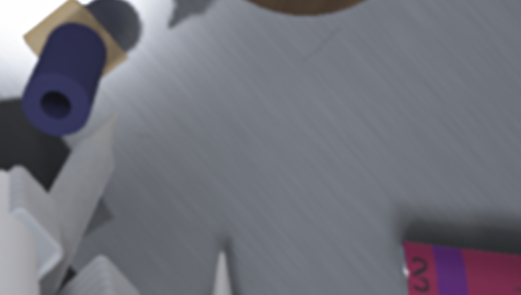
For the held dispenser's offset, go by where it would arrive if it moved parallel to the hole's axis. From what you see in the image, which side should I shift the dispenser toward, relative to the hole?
The left
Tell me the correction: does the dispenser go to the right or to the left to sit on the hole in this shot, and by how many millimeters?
To the left, 12.7 millimeters
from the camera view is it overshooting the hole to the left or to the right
to the right
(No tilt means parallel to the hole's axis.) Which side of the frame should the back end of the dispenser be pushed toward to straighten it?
Right
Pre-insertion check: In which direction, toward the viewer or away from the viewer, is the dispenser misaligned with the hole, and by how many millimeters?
Toward the viewer, 4.7 mm
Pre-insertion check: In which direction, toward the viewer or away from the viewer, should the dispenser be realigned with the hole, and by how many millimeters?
Away from the viewer, 4.7 mm
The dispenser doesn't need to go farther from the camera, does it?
Yes, it does.
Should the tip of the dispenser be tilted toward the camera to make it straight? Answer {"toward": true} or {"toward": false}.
{"toward": true}
